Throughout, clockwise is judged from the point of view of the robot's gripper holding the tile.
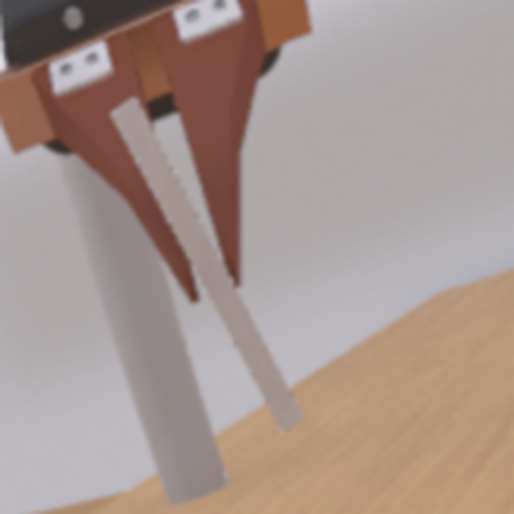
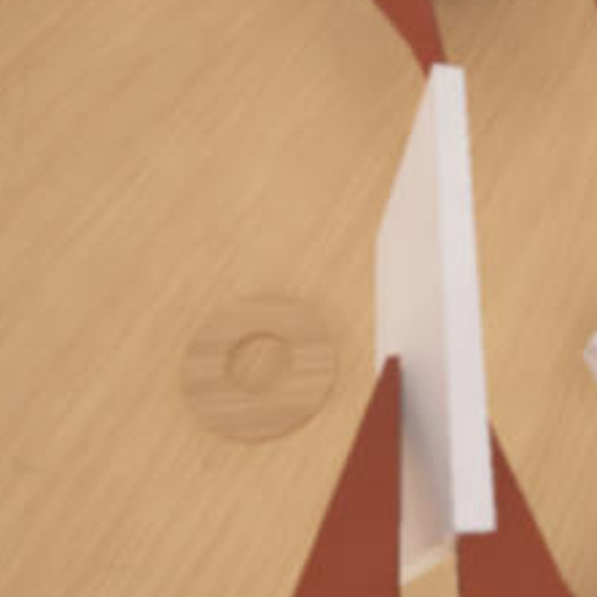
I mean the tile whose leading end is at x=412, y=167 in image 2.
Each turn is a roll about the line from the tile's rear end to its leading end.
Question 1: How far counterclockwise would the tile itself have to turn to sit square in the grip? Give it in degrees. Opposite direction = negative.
+12
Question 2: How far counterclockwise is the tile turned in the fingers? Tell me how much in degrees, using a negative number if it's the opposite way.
-12
